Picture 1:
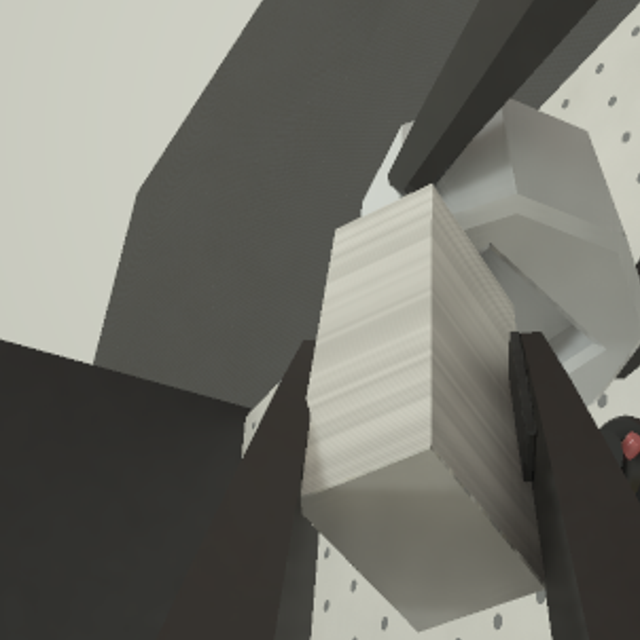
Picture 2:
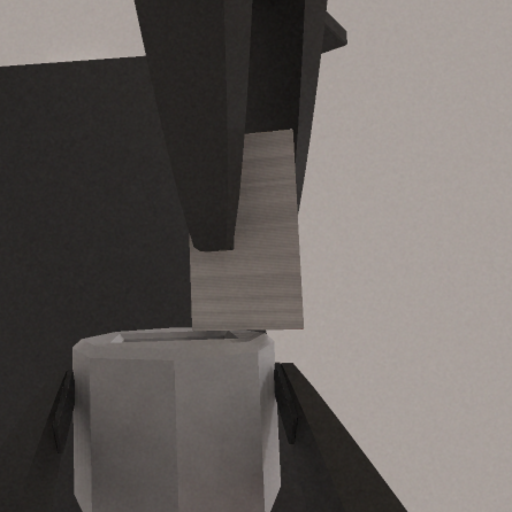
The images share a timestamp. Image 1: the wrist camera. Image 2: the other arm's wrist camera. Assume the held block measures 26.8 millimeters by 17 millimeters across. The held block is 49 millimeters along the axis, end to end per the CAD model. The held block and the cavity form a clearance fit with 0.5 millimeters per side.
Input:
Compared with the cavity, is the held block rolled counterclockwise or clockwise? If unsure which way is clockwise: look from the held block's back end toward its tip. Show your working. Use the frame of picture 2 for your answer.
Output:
Across its tip, its midline runs from [198, 328] to [302, 326]
Matched to the cavity, that would run from [197, 329] to [300, 326]
So it's rolled about 13° clockwise
Answer: clockwise
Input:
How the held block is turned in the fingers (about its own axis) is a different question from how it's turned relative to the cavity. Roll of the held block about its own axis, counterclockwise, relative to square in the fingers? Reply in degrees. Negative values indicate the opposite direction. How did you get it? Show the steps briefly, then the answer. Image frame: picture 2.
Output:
Across its tip, its midline runs from [198, 328] to [302, 326]
Square in the fingers, that would run from [207, 326] to [296, 328]
So it's rolled about 29° counterclockwise
Answer: 29
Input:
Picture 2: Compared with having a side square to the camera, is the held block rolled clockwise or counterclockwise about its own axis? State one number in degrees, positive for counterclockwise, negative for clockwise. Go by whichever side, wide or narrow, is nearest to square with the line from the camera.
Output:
-4
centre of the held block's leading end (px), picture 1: [426, 267]
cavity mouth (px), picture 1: [502, 331]
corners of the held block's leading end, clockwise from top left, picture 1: [335, 228], [431, 182], [513, 303], [422, 342]
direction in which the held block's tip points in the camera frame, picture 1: [-0.01, -0.49, 0.87]
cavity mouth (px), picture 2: [174, 335]
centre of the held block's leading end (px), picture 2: [249, 327]
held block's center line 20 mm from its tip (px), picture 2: [245, 251]
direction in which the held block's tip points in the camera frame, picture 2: [0.03, 0.99, -0.10]
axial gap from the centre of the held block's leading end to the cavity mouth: 1.5 mm
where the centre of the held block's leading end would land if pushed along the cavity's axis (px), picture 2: [249, 333]
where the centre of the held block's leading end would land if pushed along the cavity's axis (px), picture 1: [426, 261]
